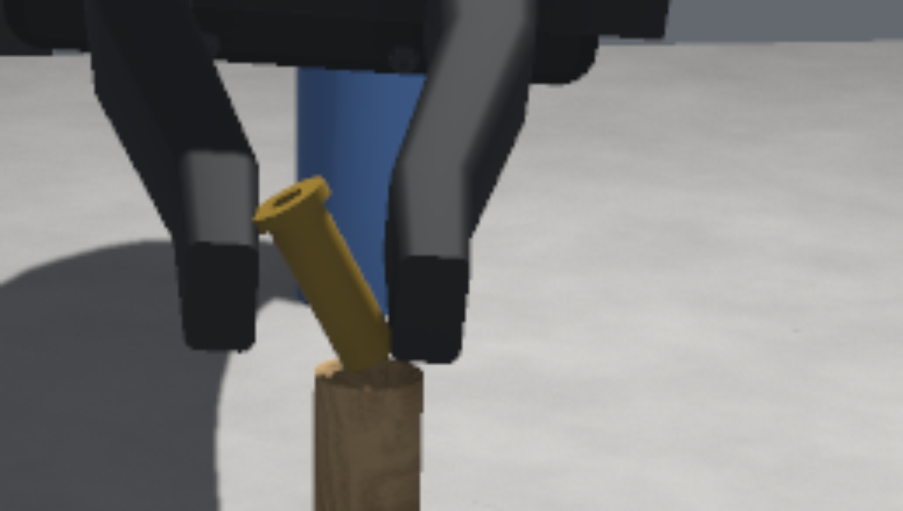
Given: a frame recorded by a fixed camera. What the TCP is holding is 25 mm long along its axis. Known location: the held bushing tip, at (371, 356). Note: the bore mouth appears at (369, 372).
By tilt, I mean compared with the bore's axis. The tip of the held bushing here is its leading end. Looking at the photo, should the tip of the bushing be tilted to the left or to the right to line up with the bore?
To the left.
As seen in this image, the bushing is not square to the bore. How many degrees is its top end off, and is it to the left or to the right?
29 degrees, to the left
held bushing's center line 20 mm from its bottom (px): (302, 229)
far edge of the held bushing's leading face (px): (371, 346)
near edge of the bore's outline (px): (368, 384)
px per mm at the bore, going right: 7.2
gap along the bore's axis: 2.2 mm
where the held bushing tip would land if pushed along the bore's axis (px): (371, 371)
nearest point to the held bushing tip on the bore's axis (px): (369, 357)
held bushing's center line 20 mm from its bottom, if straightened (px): (374, 212)
